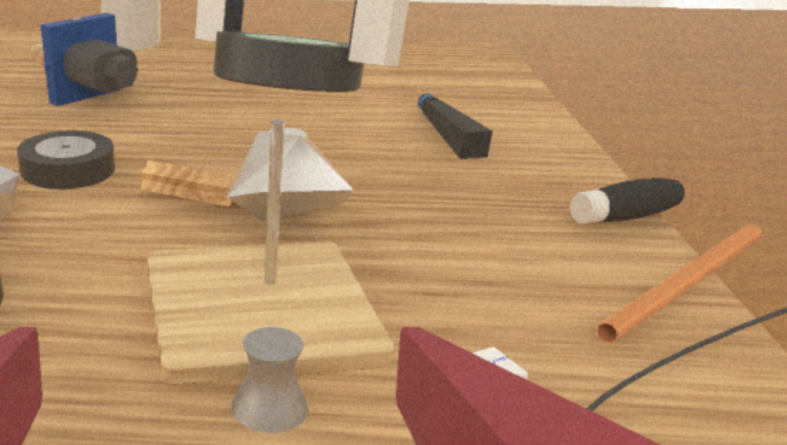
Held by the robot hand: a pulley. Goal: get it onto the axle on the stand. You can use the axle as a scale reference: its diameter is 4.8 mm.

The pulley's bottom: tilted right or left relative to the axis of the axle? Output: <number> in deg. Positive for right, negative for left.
-4
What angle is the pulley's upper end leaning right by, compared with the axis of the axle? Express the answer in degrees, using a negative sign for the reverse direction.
4
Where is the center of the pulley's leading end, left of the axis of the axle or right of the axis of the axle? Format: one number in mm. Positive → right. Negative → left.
2.3
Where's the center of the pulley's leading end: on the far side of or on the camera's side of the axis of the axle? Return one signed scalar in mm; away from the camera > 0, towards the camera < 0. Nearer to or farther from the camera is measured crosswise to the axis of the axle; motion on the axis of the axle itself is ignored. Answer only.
1.3
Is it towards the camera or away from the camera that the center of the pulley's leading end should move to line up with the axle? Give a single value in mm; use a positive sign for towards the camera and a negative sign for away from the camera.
1.3
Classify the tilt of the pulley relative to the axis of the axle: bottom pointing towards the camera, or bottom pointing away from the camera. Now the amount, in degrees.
Towards, 11°
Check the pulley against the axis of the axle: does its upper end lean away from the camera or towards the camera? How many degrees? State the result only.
Away, 11°
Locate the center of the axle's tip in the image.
(277, 121)
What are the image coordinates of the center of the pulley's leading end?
(286, 81)
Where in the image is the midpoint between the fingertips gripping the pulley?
(289, 51)
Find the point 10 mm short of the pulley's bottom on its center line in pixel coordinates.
(290, 51)
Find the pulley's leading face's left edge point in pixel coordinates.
(213, 74)
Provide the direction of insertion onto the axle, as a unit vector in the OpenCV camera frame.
[-0.01, 0.83, 0.55]
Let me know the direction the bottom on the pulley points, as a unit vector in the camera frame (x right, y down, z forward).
[-0.09, 0.92, 0.39]
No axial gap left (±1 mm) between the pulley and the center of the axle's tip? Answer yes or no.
No
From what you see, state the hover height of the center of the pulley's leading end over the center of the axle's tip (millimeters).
13.8 mm
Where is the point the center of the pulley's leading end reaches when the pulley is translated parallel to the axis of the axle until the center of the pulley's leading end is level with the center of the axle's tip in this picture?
(284, 120)
